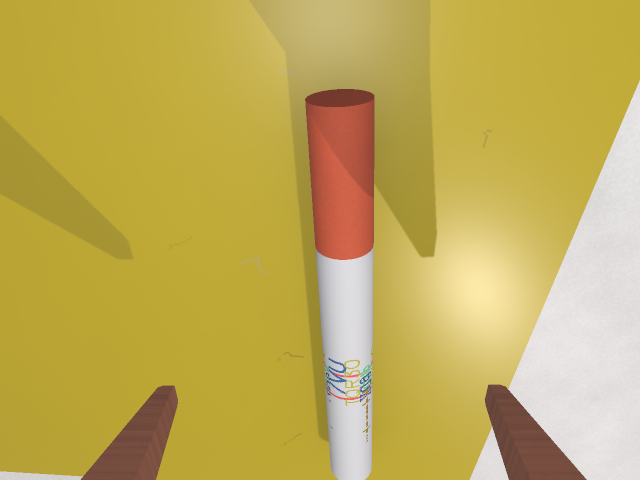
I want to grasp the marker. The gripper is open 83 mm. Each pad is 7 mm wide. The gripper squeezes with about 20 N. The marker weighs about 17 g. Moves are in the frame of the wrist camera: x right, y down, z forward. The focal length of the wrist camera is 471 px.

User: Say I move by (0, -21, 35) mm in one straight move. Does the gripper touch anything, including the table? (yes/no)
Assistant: yes
